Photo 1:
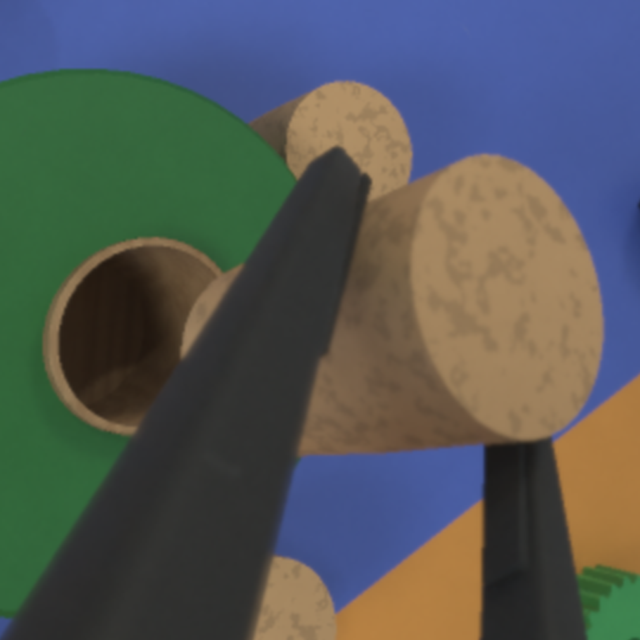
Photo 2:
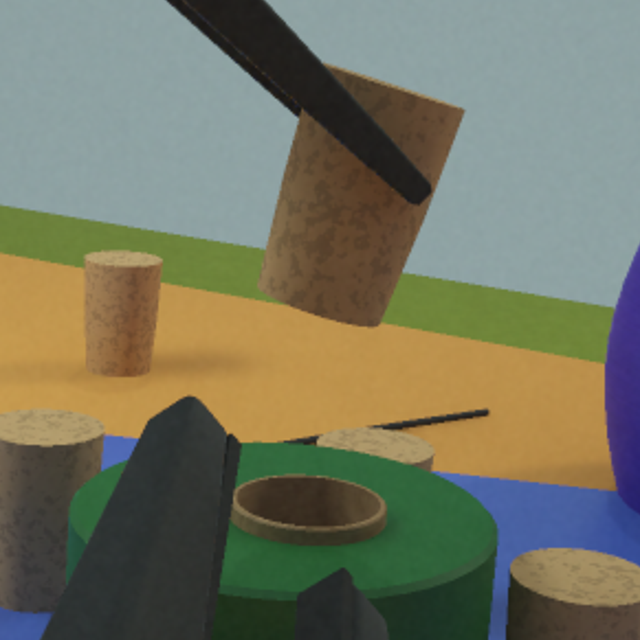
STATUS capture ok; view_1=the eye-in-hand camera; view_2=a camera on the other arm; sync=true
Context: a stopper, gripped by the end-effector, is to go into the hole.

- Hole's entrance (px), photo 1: [150, 334]
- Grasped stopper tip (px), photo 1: [265, 357]
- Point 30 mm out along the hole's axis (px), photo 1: [225, 335]
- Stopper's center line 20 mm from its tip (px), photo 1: [362, 331]
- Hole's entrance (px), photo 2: [308, 500]
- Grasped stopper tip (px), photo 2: [318, 304]
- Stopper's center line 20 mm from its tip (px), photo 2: [350, 208]
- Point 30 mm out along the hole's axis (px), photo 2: [319, 358]
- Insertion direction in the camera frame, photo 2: [-0.08, 0.98, 0.18]
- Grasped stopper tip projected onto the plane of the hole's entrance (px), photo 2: [303, 505]
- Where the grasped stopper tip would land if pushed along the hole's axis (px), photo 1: [154, 352]
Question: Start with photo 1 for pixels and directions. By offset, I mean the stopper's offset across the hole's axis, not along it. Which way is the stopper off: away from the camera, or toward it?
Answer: away
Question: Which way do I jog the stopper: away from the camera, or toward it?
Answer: toward
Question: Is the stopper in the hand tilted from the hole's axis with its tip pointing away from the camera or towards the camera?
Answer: Towards
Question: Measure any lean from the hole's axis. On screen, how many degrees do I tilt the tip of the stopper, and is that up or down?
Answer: 10.1°, up
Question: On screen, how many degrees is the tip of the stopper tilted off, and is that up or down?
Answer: 10.1°, down
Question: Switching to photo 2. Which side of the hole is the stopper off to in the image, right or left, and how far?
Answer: Left, 0.9 mm
